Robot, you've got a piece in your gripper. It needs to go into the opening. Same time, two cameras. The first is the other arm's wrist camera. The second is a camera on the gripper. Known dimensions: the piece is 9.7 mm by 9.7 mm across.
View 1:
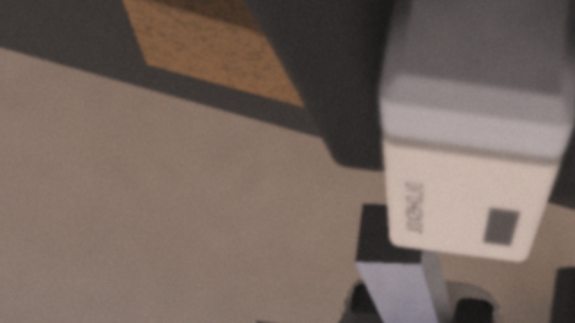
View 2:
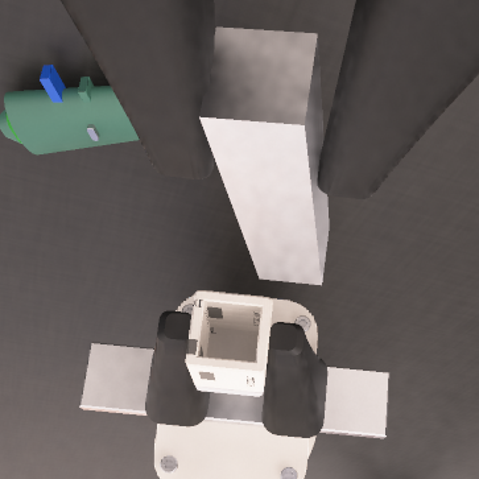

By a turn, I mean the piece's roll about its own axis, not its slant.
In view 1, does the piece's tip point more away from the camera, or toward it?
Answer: Toward
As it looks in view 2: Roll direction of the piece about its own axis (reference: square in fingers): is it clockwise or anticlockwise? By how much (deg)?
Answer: 2° clockwise
